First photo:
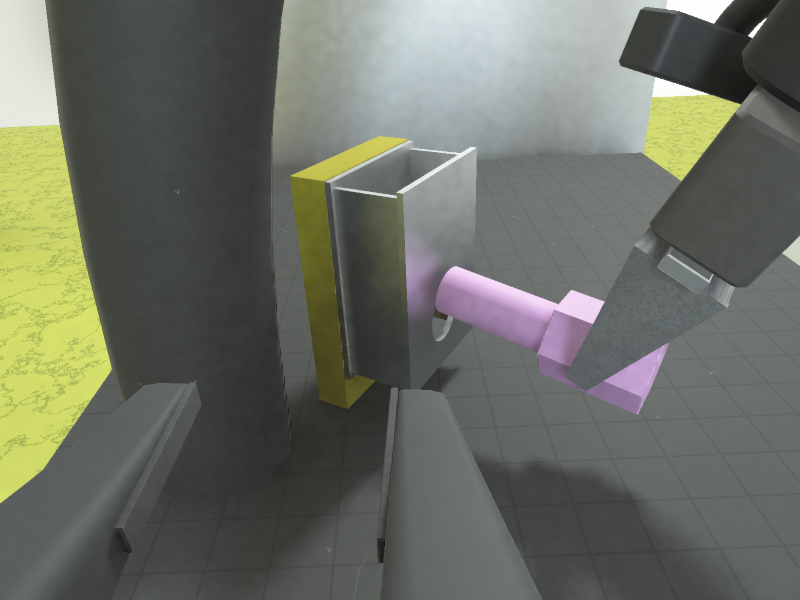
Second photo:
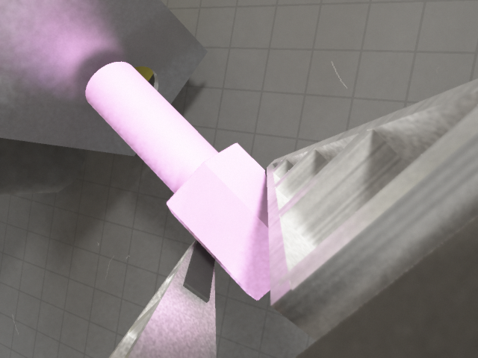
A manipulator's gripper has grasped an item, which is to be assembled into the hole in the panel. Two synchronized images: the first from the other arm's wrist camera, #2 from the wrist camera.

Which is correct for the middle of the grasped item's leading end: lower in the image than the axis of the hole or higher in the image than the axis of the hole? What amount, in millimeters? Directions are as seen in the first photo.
Higher, 14.8 mm

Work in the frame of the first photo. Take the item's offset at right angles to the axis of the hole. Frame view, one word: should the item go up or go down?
down

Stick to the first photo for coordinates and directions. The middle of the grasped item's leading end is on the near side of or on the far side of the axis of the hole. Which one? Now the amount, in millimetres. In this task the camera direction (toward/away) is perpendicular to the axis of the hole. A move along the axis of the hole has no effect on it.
Near side, 10.9 mm

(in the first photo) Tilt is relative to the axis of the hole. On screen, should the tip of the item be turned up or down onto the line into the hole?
down

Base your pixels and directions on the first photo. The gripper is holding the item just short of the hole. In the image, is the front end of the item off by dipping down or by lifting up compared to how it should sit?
up
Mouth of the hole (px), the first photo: (443, 315)
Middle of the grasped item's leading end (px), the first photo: (448, 289)
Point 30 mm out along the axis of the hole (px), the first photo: (493, 327)
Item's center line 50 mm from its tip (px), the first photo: (533, 322)
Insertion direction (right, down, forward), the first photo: [-0.87, -0.21, 0.45]
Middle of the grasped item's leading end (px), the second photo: (112, 86)
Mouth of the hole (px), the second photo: (135, 92)
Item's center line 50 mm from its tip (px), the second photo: (184, 160)
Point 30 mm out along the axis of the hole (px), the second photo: (172, 125)
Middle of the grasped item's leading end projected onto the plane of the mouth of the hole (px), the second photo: (108, 82)
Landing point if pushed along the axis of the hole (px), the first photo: (442, 288)
